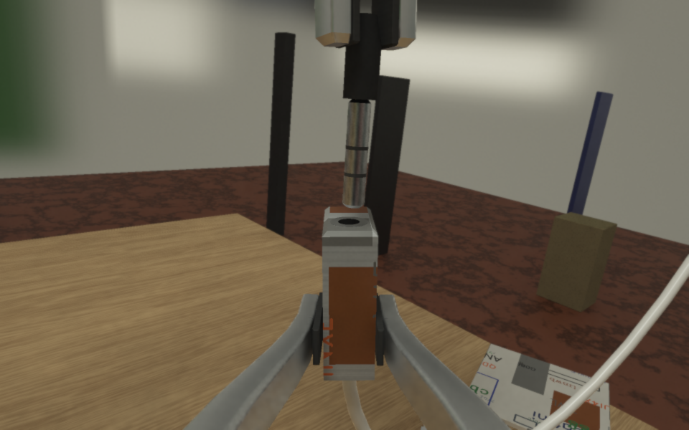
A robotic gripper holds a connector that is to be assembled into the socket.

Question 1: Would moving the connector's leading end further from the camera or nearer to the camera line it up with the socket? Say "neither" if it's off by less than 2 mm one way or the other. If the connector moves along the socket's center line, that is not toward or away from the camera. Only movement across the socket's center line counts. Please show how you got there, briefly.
Leading end at (353, 206), socket at (348, 221)
Gap along the axis ≈ 6.0 mm
Pushed straight in, it lands at (352, 226)
Its miss has a component of 4.4 px nearer to the camera
Scale that way ≈ 0.94 px/mm
Offset = 4.4 / 0.94 = 4.7 mm
Answer: further
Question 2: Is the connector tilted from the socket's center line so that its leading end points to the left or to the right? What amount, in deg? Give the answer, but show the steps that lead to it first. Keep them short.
Leading end at (353, 206)
50 mm back along its center line: (365, 19)
If it were straight, that would be at (354, 19)
The difference has a component of 10.5 px to the right
At about 3.86 px/mm, that's 10.5 / 3.86 = 2.7 mm
Its rear end leans asin(2.7 / 50) = 3° that way, so its leading end points to the left
Answer: left, 3 deg
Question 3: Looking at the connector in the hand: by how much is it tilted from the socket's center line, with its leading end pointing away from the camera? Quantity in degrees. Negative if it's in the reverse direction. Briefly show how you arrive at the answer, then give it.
If it were straight, the connector would be seen about 76° from end-on
It's seen about 77° from end-on
Its rear end leans 77 - 76 = 1° further from the camera, so its leading end points nearer to the camera
Answer: -1
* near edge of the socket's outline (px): (348, 224)
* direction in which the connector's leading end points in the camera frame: [-0.06, 0.96, 0.26]
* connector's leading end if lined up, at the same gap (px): (349, 202)
